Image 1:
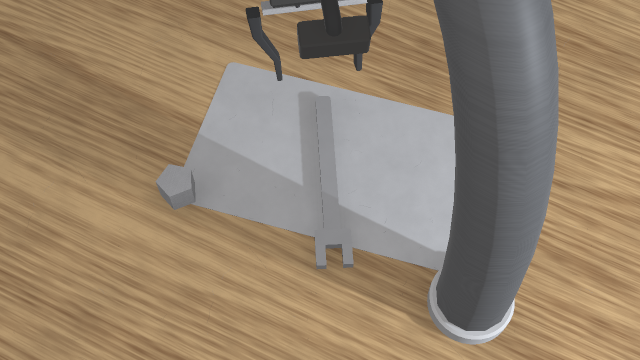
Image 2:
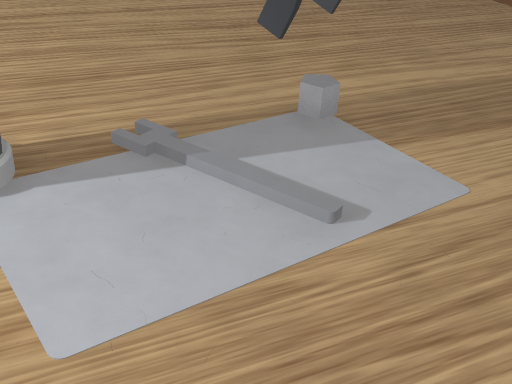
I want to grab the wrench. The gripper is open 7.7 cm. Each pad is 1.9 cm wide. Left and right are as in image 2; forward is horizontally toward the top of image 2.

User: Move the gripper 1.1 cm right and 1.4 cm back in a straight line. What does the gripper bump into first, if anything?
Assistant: Nothing
